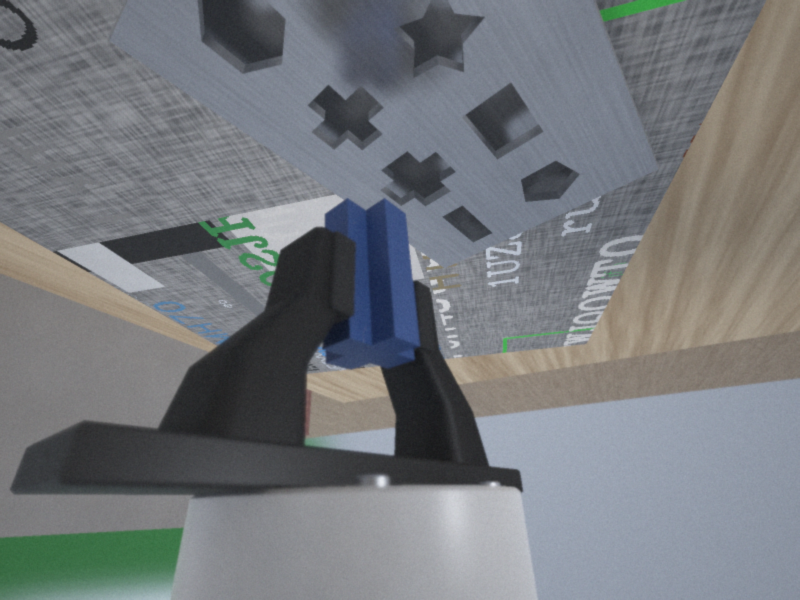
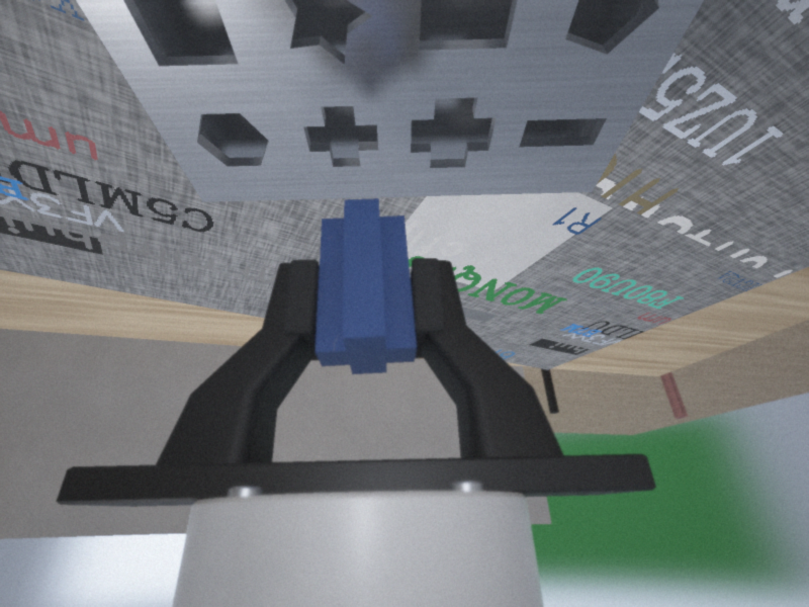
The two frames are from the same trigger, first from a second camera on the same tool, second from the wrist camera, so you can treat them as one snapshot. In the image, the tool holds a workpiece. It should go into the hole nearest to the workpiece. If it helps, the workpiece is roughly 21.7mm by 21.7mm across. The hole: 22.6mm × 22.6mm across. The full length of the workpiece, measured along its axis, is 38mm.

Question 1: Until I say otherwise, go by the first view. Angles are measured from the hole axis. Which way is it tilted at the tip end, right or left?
left
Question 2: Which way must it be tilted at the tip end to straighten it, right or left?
right
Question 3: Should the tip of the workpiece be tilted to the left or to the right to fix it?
The tip should be tilted to the right.
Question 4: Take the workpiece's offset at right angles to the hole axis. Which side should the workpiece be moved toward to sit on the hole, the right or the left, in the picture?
left
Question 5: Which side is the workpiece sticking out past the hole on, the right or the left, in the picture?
right
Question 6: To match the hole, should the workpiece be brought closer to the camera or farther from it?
Closer
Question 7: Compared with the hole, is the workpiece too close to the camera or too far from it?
Too far
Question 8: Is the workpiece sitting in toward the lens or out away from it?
out
